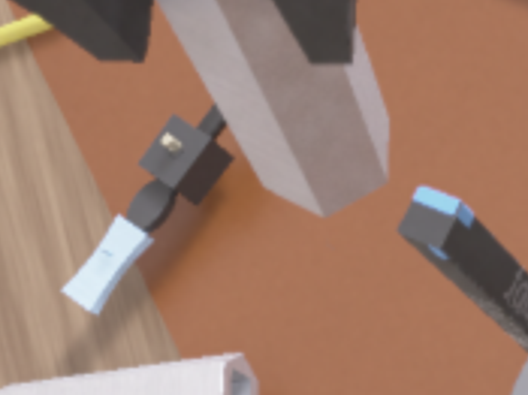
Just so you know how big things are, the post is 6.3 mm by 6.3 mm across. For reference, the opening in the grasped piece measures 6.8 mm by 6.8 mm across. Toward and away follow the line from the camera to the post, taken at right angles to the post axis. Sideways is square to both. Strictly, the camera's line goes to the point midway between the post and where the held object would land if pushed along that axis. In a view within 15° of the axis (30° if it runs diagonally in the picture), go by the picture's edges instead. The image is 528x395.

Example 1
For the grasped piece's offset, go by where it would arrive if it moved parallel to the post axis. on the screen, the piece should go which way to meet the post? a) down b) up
b

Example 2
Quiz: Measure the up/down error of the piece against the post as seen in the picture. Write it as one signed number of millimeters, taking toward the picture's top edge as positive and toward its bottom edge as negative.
-2.8 mm

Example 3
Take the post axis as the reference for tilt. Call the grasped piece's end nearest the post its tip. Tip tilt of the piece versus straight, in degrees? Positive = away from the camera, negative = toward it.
+13°

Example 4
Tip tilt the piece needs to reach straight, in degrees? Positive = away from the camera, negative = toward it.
-13°

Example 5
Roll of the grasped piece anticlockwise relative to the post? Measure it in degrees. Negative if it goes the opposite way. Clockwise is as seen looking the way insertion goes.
-1

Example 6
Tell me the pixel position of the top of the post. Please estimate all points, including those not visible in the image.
x=429, y=217

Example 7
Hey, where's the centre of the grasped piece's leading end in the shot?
x=327, y=153

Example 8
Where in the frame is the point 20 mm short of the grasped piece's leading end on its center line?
x=286, y=61

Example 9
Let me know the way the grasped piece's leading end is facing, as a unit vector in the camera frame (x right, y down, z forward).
[0.01, 0.31, 0.95]

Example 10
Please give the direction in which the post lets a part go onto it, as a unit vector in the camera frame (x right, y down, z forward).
[0.29, 0.33, 0.90]

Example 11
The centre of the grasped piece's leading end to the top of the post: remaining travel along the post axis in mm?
23.2 mm

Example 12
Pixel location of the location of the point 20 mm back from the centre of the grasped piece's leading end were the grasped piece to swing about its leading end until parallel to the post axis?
x=227, y=59

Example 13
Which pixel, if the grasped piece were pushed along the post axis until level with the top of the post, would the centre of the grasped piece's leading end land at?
x=417, y=238
